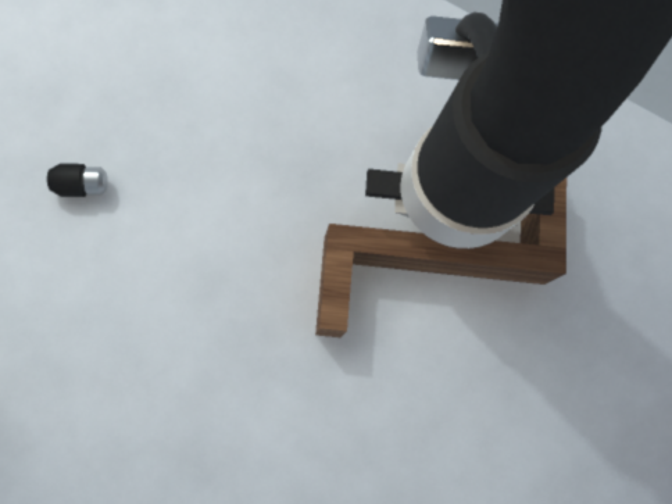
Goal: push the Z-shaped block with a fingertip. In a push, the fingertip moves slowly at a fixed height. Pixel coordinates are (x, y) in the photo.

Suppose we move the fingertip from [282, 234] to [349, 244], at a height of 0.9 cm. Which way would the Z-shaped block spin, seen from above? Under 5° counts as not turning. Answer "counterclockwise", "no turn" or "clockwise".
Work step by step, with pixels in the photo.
In the photo, it goes mostly right.
The center of mass is at [439, 254].
The push's line passes through the center of mass.
Pushing right, through the center of mass, slides it with almost no turn.
Answer: no turn
